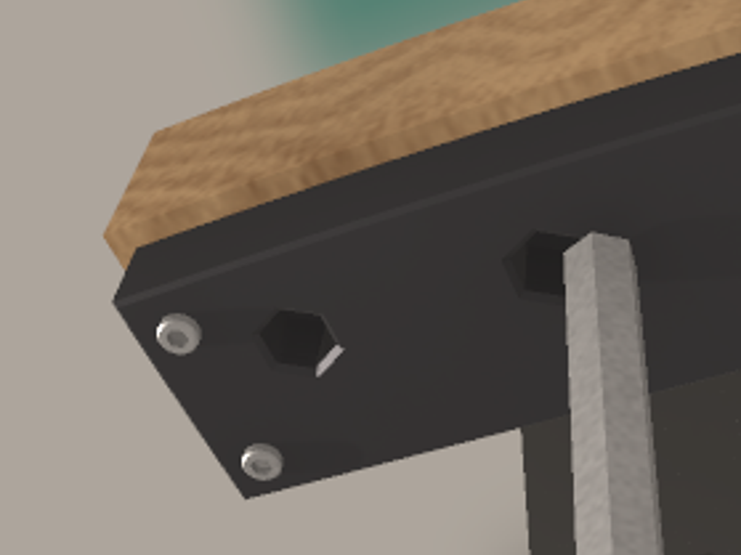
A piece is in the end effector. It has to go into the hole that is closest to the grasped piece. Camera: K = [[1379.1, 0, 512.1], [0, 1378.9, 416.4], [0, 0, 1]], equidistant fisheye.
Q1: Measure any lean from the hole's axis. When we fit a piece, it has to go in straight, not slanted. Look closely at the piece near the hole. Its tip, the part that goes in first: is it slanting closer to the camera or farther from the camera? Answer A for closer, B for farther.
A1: A

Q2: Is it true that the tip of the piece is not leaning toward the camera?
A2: No

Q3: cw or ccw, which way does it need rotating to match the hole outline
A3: ccw

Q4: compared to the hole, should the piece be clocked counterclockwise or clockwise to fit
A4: counterclockwise

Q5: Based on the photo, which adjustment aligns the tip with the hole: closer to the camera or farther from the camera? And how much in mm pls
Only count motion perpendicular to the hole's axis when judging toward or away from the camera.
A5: farther, 1.7 mm

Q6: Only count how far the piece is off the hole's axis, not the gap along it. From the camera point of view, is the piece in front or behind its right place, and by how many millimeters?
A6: In front, 1.7 mm

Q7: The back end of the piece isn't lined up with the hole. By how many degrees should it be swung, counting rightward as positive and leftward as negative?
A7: -2°

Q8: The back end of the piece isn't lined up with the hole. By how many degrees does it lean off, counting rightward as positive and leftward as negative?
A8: +2°

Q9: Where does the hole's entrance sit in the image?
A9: (551, 268)

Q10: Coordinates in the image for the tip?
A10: (599, 257)

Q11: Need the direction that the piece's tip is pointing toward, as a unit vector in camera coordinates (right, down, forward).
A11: [0.00, -0.74, 0.68]

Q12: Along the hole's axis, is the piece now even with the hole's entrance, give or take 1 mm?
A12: yes

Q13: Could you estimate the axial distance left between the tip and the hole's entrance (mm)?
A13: 0.5 mm

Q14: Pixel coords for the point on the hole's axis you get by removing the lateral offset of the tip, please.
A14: (550, 271)

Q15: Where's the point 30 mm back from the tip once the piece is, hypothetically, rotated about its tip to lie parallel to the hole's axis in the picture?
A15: (603, 472)

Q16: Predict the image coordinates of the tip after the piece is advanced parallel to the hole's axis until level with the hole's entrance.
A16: (599, 254)
